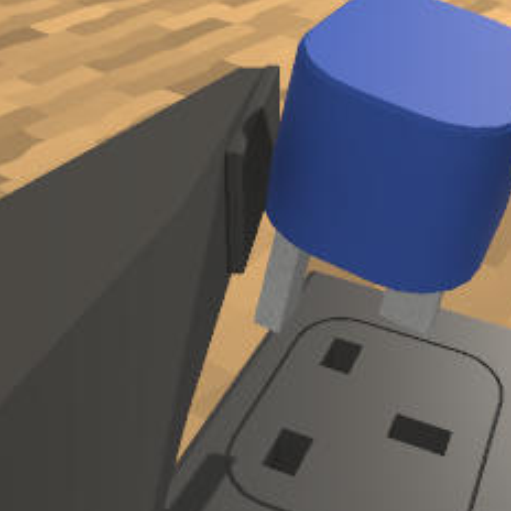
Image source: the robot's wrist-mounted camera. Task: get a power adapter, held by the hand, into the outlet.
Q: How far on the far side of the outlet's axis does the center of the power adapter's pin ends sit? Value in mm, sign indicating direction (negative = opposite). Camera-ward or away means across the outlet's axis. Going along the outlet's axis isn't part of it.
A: 4
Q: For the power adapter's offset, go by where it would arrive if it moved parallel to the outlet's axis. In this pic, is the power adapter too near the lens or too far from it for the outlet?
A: Too far
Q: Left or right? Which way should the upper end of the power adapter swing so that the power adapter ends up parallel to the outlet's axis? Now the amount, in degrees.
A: left, 7.2°
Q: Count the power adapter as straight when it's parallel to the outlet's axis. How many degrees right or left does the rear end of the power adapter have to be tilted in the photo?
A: 7.2° left.
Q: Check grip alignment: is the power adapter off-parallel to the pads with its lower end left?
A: yes
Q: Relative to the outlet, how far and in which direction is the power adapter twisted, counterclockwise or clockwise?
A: It's twisted 1.7° clockwise.
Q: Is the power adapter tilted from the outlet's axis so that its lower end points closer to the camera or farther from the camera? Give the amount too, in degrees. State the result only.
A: farther, 2.6°
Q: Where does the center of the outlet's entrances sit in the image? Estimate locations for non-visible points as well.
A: (373, 418)
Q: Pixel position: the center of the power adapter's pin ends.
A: (361, 300)
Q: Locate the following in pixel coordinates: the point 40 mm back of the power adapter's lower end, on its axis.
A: (426, 72)
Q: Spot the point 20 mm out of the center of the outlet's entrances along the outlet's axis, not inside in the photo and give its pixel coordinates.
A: (388, 309)
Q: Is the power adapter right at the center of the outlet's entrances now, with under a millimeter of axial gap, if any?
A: no
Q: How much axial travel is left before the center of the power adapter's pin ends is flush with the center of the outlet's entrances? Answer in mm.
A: 18 mm
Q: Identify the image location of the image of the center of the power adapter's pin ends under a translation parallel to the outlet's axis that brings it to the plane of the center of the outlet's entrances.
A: (349, 395)
